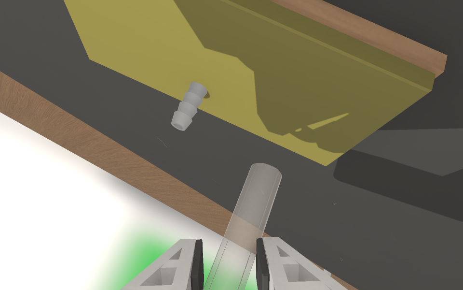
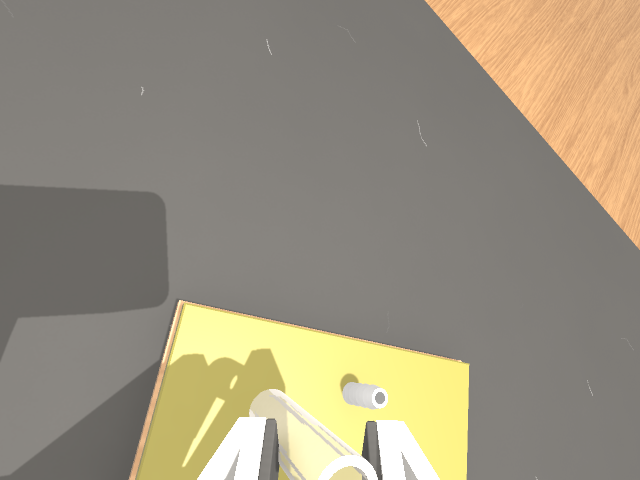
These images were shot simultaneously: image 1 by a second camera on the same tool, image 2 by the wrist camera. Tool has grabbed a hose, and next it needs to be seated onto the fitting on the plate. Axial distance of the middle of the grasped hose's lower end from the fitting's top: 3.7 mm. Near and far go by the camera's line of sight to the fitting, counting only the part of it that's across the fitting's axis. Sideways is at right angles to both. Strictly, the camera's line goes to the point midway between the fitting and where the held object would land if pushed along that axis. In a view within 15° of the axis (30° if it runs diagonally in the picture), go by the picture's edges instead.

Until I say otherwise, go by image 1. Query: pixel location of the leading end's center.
(266, 171)

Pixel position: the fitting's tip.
(178, 126)

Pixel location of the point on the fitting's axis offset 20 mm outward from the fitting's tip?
(148, 181)

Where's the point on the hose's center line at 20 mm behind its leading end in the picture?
(244, 233)

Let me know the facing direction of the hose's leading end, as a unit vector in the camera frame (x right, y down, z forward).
[0.35, -0.79, 0.50]

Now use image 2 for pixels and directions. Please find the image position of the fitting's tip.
(380, 398)

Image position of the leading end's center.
(270, 410)

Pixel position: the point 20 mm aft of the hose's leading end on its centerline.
(298, 441)

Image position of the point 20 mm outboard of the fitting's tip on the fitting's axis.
(428, 406)

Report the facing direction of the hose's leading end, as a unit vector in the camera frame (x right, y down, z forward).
[-0.37, 0.12, 0.92]

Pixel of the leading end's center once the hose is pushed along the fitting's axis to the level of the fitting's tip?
(265, 408)

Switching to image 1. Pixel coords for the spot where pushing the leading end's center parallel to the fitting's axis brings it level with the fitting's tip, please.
(270, 160)

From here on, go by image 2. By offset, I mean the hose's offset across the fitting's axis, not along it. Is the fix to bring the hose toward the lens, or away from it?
Away from the lens, 30.4 mm.

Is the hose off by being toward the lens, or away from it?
Toward the lens, 30.4 mm.

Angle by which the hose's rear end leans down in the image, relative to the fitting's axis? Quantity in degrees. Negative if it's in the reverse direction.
8

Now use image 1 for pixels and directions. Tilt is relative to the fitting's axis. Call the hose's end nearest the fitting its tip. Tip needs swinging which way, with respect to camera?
Toward the camera.
